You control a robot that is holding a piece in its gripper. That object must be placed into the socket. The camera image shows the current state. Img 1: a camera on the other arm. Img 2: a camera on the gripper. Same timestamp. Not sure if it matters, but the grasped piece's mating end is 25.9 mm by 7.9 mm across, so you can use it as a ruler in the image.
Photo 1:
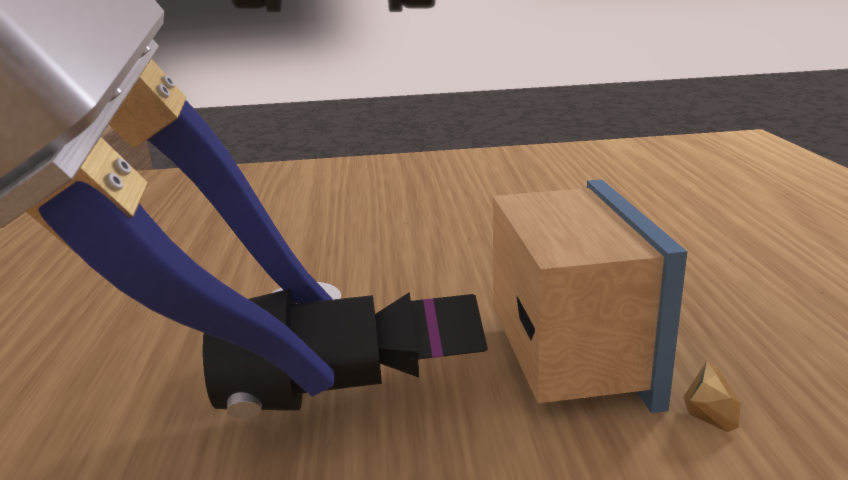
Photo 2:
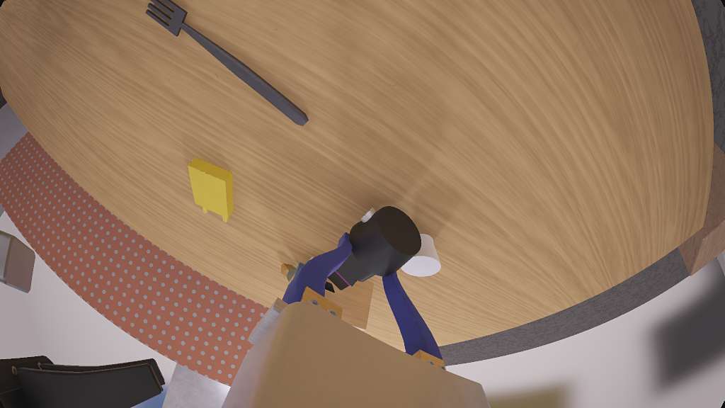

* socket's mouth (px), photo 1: (525, 320)
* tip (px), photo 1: (481, 326)
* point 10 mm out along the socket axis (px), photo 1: (498, 323)
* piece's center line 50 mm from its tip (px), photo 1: (346, 342)
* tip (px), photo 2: (333, 278)
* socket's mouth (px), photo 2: (323, 284)
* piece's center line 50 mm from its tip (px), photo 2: (362, 258)
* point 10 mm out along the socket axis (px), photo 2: (327, 281)
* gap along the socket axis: 16.2 mm
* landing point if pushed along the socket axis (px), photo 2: (325, 283)
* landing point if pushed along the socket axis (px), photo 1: (523, 322)
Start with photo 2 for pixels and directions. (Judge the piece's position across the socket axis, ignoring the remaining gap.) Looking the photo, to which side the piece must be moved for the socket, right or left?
Left
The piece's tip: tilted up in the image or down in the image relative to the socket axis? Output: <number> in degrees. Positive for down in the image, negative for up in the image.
0.9
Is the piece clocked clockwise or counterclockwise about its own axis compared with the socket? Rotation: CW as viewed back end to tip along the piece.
clockwise
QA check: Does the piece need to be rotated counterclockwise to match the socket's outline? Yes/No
Yes
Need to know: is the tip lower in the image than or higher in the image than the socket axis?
higher
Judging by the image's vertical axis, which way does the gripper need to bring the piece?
Down
